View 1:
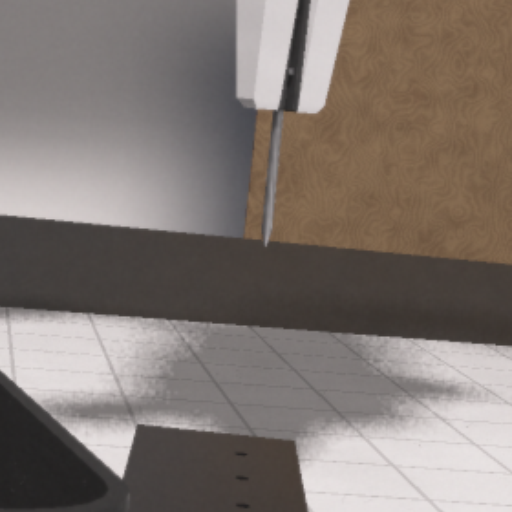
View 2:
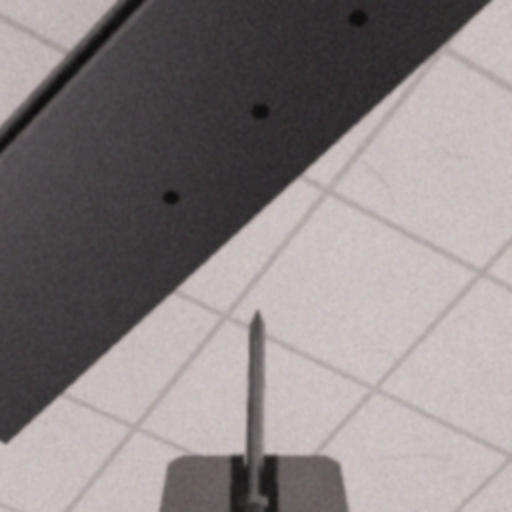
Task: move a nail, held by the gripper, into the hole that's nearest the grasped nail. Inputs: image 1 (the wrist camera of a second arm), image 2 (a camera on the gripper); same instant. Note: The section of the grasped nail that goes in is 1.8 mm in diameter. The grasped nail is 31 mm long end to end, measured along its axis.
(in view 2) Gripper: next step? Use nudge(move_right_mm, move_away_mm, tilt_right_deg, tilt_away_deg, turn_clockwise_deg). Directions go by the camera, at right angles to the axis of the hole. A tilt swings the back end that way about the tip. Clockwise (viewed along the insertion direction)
nudge(0.3, 0.4, 1, 0, 0)
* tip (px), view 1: [265, 246]
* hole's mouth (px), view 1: [242, 478]
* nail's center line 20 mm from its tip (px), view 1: [276, 130]
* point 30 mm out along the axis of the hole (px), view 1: [260, 313]
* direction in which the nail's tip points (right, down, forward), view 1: [-0.08, 0.98, 0.19]
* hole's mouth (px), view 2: [260, 111]
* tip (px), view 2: [257, 309]
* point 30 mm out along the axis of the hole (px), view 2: [260, 248]
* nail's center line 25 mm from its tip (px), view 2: [254, 474]
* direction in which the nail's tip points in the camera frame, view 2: [0.02, -0.58, 0.81]
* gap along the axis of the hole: 41.6 mm
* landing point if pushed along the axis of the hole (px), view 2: [258, 109]
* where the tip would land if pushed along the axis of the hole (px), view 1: [239, 477]
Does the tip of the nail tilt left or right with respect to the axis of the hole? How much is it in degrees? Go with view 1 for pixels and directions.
right, 1°
